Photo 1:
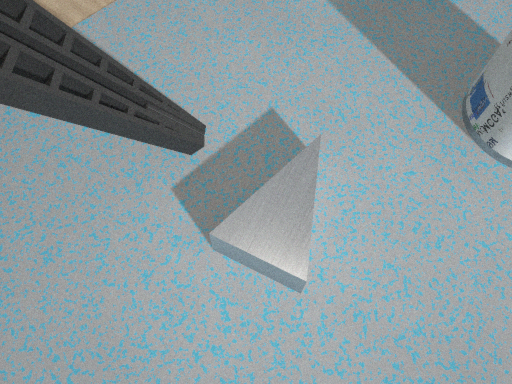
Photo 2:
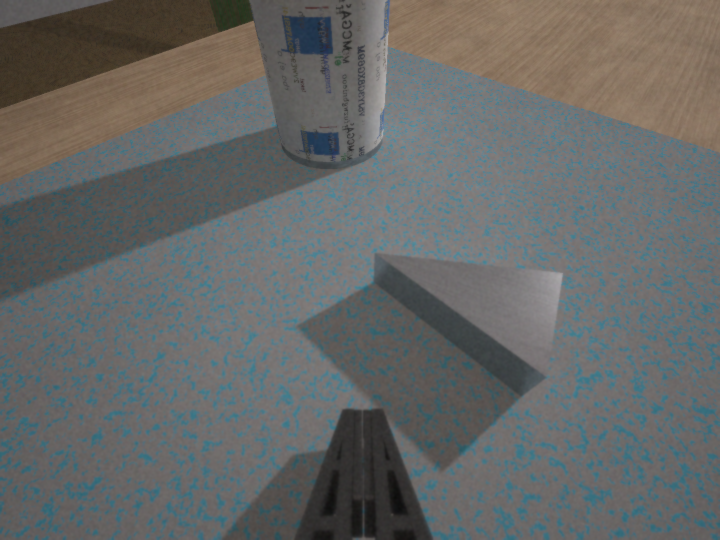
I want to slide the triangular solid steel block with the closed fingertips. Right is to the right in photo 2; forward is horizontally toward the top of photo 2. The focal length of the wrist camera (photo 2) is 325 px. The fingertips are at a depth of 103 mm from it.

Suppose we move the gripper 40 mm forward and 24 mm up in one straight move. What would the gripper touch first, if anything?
Nothing
